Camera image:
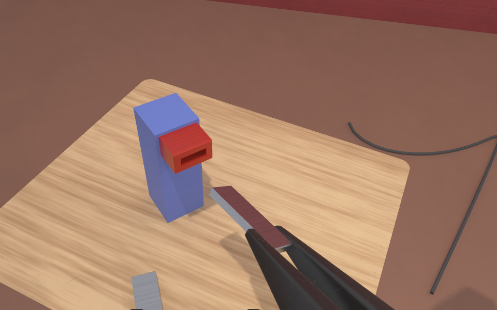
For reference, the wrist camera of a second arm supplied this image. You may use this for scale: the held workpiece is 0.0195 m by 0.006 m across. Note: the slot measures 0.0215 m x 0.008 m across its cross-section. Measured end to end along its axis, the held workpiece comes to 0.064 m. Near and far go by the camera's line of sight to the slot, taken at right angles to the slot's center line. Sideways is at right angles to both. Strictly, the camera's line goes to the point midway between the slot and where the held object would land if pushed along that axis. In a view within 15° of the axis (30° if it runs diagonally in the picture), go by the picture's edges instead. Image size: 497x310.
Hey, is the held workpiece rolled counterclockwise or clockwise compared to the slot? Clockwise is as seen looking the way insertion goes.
clockwise

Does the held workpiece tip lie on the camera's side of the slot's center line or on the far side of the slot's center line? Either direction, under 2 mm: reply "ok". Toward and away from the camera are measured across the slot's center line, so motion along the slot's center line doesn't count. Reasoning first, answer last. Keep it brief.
Tip at (219, 189), slot at (193, 157)
Gap along the axis ≈ 36.5 mm
Pushed straight in, it lands at (193, 158)
Its miss has a component of 0.7 px away from the camera
Scale that way ≈ 0.85 px/mm
Offset = 0.7 / 0.85 = 0.8 mm
=> ok

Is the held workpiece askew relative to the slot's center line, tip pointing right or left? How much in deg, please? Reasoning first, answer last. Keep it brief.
Tip at (219, 189)
50 mm back along its center line: (267, 235)
If it were straight, that would be at (260, 240)
The difference has a component of 7.9 px right
At about 1.57 px/mm, that's 7.9 / 1.57 = 5.0 mm
Its tail end leans asin(5.0 / 50) = 6° that way, so its tip points left
=> 6° left
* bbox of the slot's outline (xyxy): [180, 148, 206, 166]
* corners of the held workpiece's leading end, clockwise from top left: (211, 187), (229, 185), (226, 191), (209, 193)
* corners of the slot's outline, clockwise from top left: (180, 158), (206, 148), (206, 155), (181, 166)
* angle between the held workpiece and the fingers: 6°
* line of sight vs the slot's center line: 51°
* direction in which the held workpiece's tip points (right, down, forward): [-0.65, -0.55, 0.52]
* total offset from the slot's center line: 0.9 mm
